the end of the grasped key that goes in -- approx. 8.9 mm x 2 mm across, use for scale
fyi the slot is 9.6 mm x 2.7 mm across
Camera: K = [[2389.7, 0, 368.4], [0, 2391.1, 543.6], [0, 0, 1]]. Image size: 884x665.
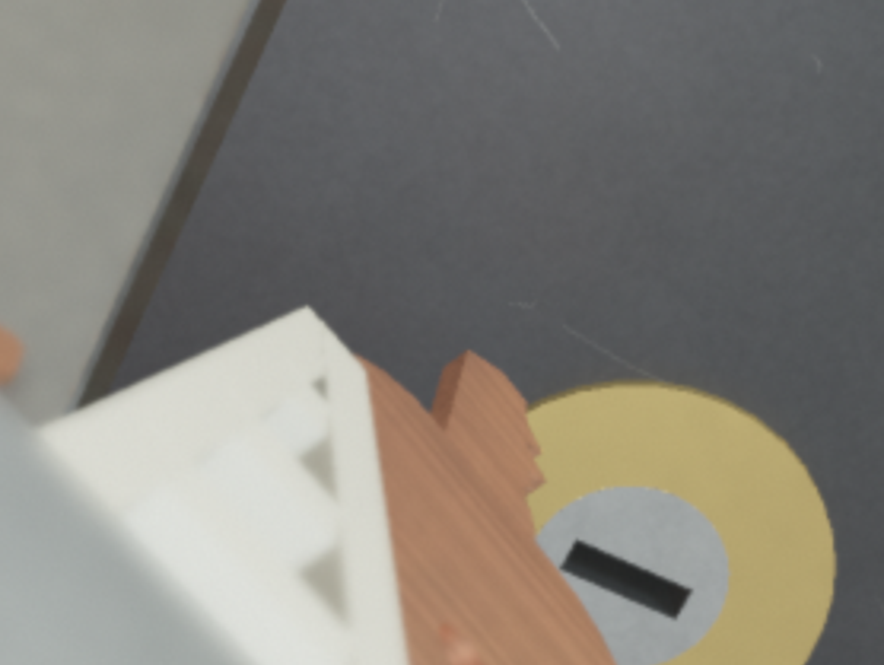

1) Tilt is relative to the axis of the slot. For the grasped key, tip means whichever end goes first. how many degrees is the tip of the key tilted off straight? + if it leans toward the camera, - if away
-4°
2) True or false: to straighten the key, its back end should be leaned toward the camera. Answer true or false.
false
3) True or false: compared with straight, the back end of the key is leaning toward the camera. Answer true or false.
true
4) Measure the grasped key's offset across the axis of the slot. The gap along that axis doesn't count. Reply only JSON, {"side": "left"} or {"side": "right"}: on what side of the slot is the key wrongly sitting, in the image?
{"side": "left"}
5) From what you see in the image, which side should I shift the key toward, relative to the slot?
The right
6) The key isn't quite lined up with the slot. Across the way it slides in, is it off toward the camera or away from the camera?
toward
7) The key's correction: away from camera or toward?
Away from the camera.
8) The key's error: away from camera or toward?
Toward the camera.
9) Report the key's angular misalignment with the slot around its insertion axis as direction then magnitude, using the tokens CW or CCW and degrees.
CW 25
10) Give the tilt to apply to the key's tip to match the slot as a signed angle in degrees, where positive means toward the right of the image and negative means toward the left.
-6°
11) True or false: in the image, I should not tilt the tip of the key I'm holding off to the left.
False
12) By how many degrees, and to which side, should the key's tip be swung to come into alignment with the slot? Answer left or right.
6 degrees, left
